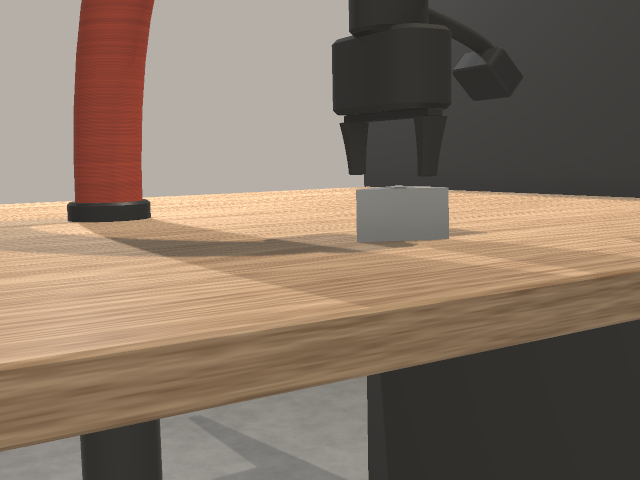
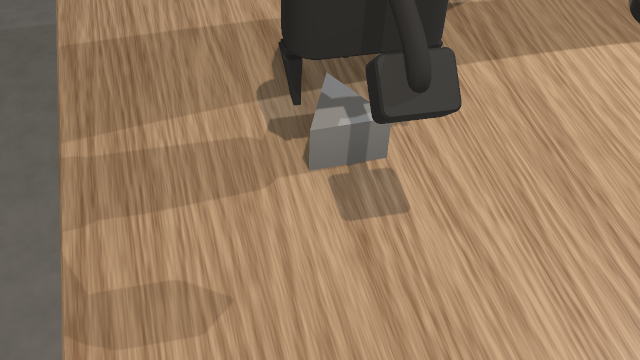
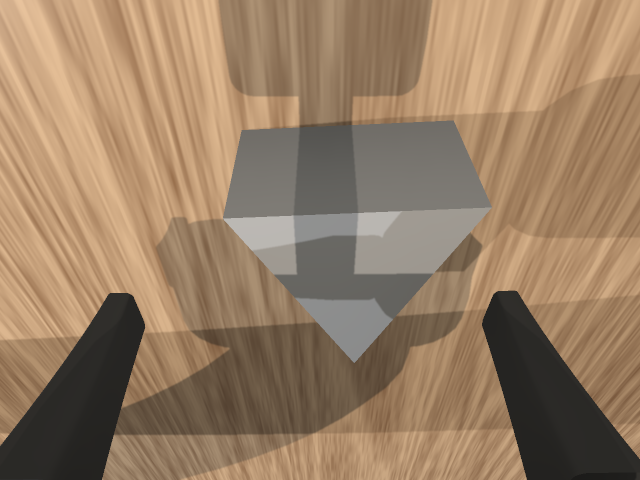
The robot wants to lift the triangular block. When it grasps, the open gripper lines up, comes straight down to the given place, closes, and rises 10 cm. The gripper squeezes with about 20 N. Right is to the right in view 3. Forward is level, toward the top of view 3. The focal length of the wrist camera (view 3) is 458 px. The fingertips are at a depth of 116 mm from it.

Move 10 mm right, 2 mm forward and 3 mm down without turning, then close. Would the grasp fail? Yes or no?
Yes
